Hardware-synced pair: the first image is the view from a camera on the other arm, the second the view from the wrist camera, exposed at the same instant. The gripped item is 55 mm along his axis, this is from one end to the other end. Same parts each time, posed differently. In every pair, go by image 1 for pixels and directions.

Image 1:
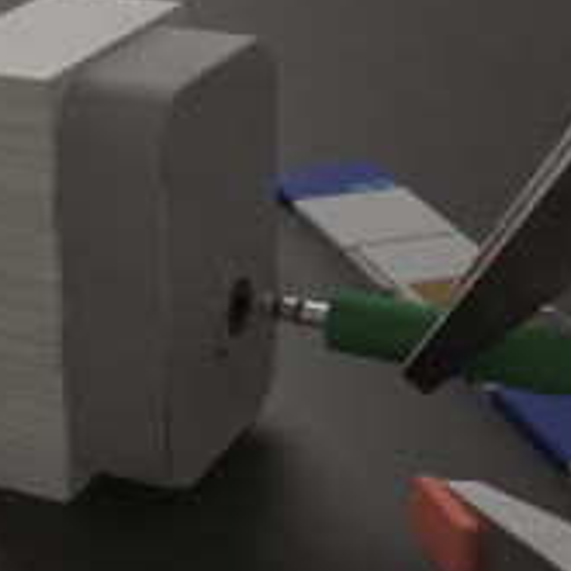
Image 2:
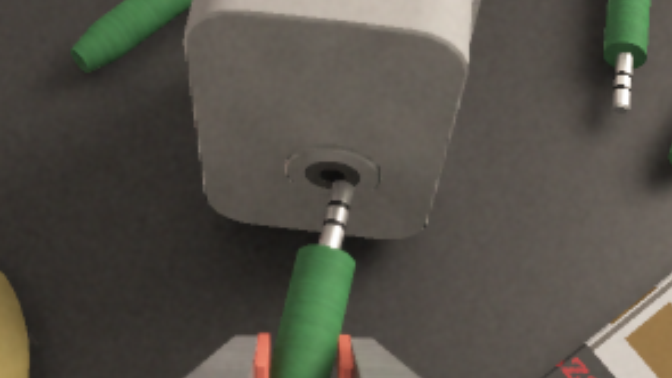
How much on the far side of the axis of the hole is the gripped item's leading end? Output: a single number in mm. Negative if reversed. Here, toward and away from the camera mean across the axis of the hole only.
+1.7
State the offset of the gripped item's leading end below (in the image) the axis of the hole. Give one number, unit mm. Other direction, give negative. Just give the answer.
-1.0
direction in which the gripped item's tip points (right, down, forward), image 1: [-0.81, -0.22, 0.54]
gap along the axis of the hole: 1.3 mm

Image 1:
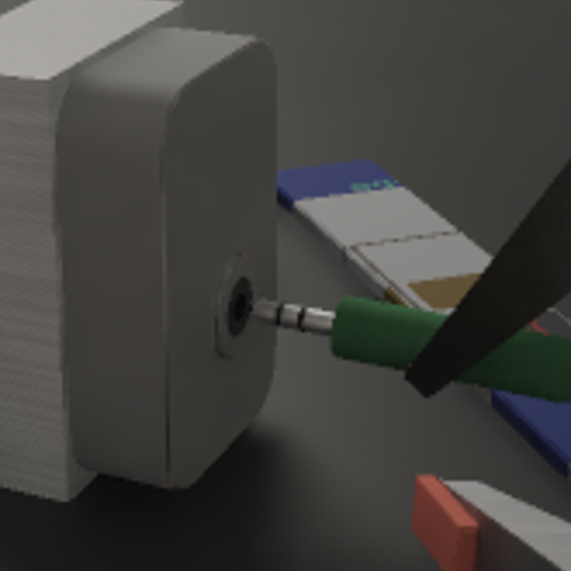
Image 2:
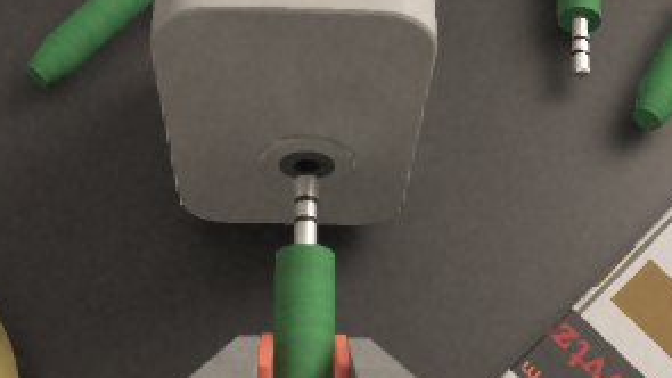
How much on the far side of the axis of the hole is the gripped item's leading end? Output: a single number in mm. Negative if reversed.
0.0
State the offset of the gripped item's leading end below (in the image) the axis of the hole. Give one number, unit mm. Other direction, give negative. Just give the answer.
0.0
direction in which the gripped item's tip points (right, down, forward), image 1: [-0.87, -0.21, 0.45]
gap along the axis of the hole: 2.2 mm

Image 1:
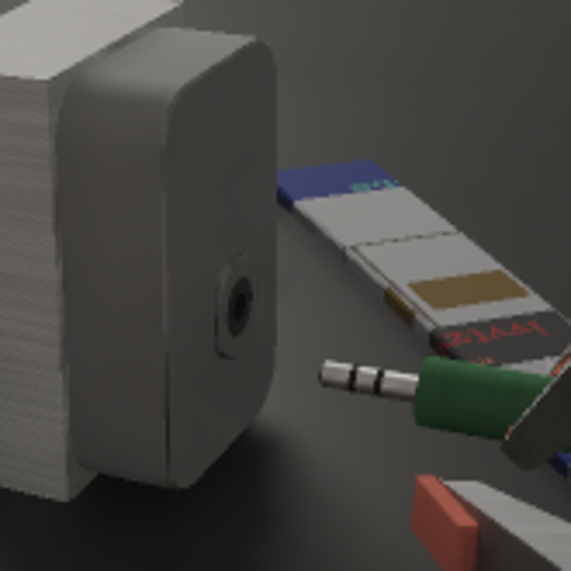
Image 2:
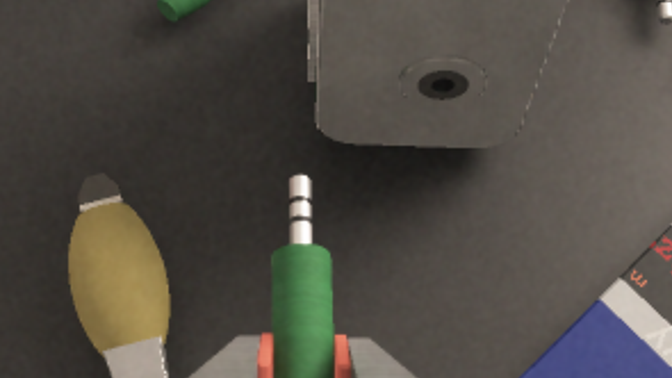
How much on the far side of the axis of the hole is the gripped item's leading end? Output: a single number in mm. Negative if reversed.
-24.5
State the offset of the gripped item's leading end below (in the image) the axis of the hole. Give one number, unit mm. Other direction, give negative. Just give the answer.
+6.8
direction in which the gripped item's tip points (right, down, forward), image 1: [-0.88, -0.18, 0.43]
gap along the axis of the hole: 22.8 mm

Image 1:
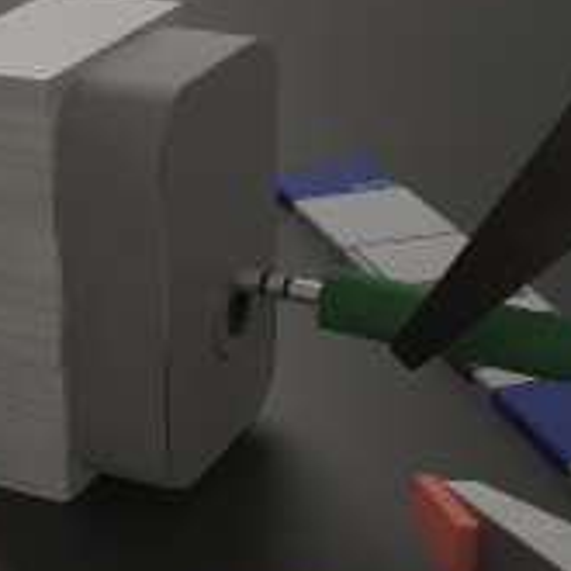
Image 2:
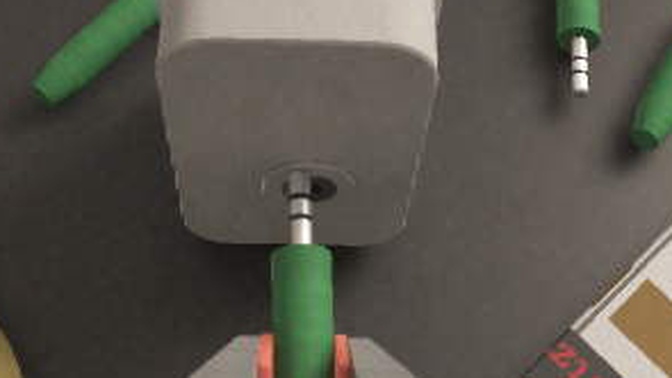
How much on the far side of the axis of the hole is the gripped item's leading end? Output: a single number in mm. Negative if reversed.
-4.0
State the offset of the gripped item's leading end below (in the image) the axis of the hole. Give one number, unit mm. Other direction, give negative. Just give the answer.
-4.3
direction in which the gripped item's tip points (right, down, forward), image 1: [-0.89, -0.24, 0.40]
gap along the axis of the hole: 0.2 mm
